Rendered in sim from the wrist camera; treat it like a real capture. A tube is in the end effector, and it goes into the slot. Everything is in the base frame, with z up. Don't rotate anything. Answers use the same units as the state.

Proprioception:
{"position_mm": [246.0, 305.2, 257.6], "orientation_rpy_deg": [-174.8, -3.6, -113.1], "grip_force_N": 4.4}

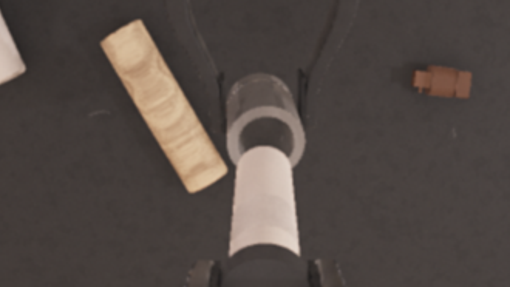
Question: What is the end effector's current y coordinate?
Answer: 305.2 mm
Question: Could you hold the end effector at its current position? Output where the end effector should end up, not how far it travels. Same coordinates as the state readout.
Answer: [246.0, 305.2, 257.6]
